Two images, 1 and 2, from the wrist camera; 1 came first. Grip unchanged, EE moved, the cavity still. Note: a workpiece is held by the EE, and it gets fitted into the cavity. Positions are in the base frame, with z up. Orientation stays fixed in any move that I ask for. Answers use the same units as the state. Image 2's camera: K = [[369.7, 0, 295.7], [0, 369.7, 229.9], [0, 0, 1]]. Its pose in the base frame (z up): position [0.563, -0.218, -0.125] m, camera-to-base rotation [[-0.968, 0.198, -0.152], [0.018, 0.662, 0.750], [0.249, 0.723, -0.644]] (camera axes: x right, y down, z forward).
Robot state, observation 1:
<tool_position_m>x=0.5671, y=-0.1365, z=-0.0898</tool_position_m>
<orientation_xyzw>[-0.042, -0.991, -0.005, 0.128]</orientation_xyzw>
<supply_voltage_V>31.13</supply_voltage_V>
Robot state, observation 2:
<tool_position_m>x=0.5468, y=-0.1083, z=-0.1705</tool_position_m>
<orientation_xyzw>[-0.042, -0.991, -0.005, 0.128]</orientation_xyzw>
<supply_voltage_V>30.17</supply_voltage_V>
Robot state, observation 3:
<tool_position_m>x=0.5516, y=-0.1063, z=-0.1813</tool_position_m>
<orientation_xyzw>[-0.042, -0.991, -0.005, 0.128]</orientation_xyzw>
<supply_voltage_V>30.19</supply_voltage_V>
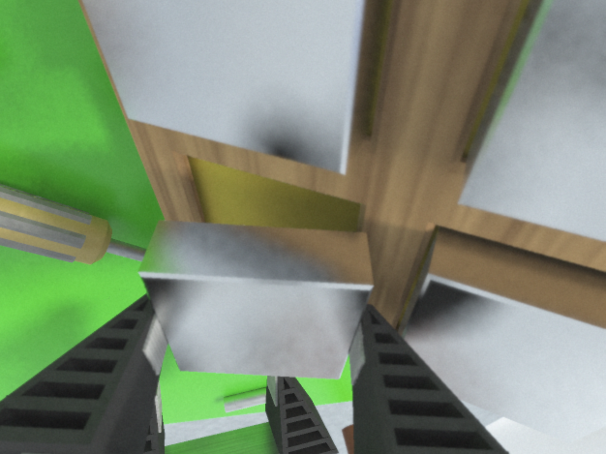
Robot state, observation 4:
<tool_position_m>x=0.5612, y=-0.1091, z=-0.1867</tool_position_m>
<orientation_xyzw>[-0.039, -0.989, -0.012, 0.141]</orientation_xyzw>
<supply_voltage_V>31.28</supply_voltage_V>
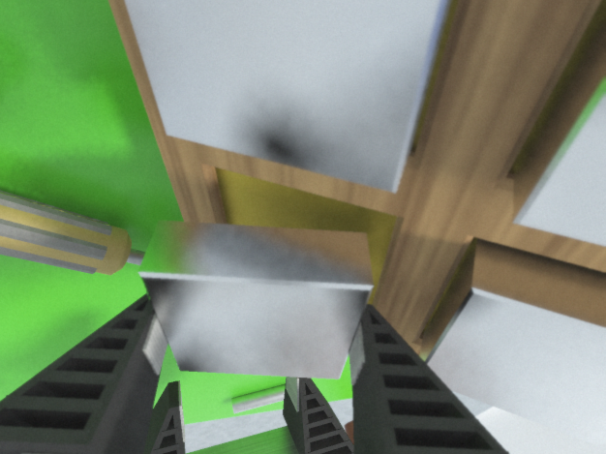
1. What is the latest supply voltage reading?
31.28 V
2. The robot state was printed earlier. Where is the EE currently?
x=0.5612, y=-0.1091, z=-0.1867
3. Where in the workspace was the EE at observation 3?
x=0.5516, y=-0.1063, z=-0.1813
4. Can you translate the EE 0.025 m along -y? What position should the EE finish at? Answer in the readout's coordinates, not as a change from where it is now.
x=0.5612, y=-0.1341, z=-0.1867
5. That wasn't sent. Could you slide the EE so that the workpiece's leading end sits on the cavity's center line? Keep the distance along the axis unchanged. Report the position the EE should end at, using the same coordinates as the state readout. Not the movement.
x=0.5569, y=-0.1089, z=-0.1835
